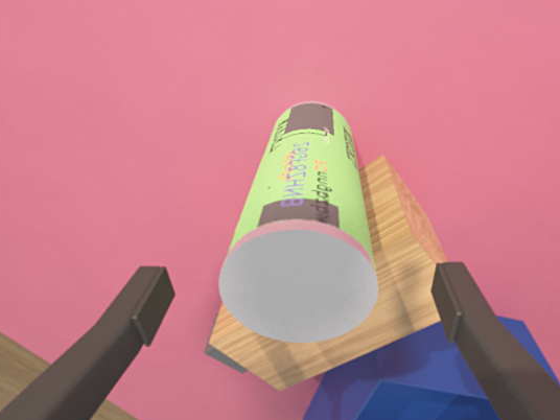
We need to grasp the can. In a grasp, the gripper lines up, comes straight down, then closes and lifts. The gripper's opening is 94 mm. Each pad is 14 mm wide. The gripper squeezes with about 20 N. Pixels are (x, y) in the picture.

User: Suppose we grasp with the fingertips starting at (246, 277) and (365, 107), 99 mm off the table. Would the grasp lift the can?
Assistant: Yes
